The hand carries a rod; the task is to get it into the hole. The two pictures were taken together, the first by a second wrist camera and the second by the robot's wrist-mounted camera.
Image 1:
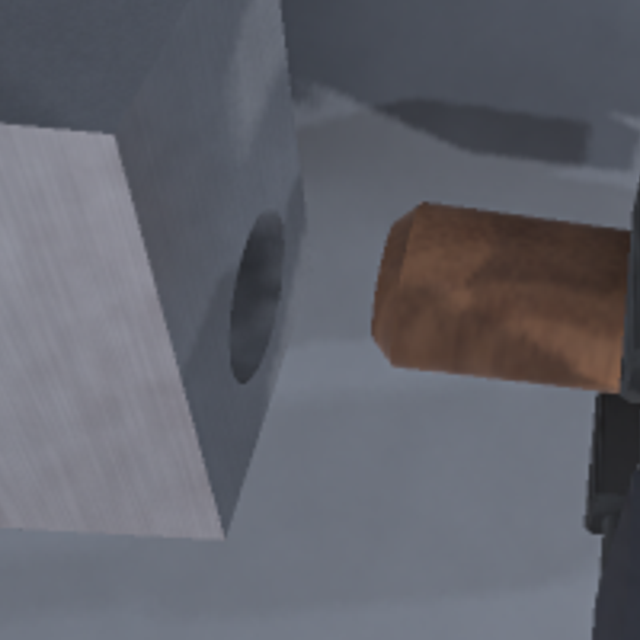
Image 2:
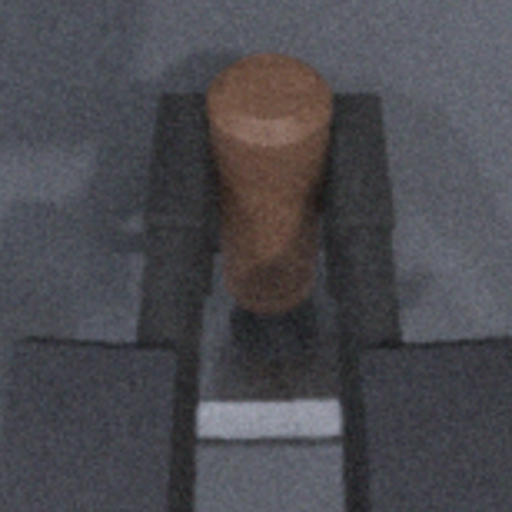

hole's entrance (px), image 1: (258, 293)
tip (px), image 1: (385, 280)
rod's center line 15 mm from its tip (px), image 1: (560, 302)
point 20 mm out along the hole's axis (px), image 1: (501, 313)
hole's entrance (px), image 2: (274, 320)
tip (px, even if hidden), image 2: (269, 279)
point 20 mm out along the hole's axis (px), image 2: (269, 257)
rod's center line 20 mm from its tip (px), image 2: (269, 208)
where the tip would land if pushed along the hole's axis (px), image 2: (271, 309)
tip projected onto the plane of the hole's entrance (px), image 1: (265, 270)

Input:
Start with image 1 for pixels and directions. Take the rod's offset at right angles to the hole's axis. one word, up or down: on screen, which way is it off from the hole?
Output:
up

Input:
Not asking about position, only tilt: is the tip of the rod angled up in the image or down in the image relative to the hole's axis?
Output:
up

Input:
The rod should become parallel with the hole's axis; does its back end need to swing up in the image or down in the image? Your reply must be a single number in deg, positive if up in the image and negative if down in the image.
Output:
2.4
